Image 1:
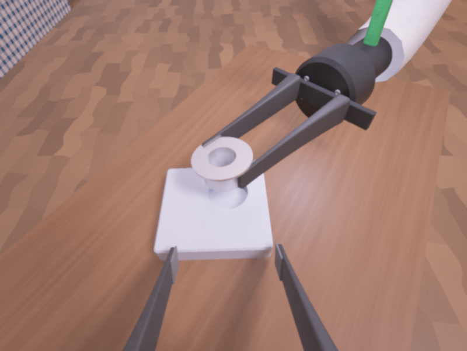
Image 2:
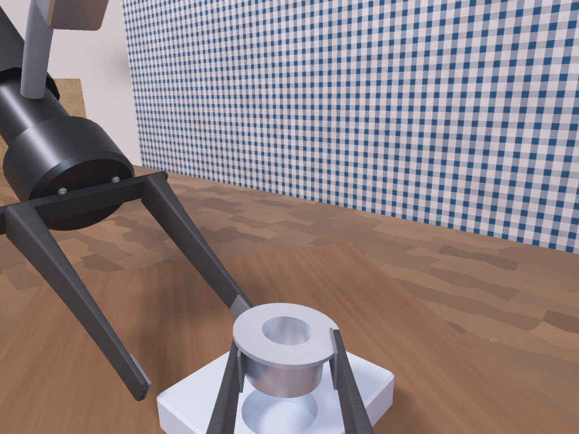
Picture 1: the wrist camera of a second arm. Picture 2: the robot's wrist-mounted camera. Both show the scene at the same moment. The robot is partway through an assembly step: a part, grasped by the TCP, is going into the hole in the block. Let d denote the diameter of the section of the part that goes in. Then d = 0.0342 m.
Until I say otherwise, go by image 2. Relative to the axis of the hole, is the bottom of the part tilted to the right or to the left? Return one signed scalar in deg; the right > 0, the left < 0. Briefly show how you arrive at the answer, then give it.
Bottom at [283, 370]
20 mm back along its center line: [287, 330]
If it were straight, that would be at [282, 330]
The difference has a component of 5.1 px to the right
At about 2.34 px/mm, that's 5.1 / 2.34 = 2.2 mm
Its top leans asin(2.2 / 20) = 6° that way, so its bottom points to the left
Answer: -6
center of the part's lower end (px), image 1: [225, 175]
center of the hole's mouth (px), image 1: [227, 191]
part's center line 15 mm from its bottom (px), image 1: [222, 161]
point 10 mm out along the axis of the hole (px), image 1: [227, 184]
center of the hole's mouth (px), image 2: [279, 407]
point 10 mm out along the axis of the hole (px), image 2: [278, 389]
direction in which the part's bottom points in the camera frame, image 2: [-0.09, 0.95, 0.30]
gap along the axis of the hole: 20.2 mm
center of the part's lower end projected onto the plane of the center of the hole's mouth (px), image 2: [284, 407]
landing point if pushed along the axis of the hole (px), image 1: [226, 190]
